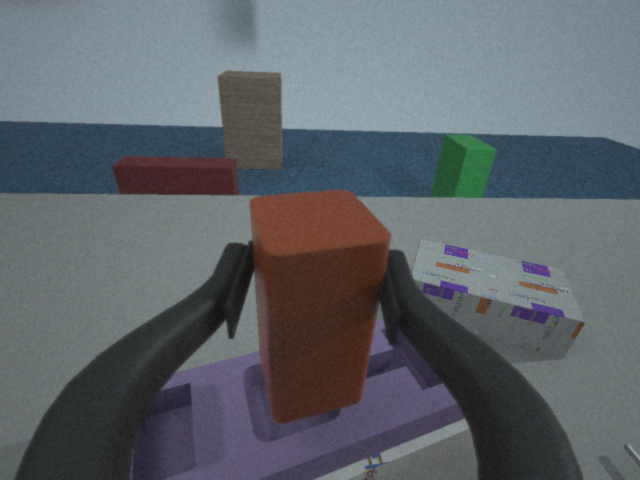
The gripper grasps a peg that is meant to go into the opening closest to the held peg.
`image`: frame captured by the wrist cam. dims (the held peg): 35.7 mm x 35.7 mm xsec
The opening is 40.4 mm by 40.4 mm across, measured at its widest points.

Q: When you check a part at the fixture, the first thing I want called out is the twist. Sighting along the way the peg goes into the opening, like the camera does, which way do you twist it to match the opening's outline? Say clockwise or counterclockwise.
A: counterclockwise
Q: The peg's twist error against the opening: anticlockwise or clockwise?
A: The twist error is clockwise.
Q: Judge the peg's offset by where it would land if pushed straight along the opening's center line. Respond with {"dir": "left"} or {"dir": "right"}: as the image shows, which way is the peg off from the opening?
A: {"dir": "right"}
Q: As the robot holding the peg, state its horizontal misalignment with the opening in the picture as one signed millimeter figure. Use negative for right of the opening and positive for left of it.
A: -8 mm
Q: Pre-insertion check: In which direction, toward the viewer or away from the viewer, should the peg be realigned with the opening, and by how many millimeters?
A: Away from the viewer, 11 mm
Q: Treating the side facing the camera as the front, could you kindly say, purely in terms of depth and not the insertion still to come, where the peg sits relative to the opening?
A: In front of it
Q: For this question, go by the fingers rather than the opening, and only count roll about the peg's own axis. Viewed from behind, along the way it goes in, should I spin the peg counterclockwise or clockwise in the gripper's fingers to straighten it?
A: clockwise
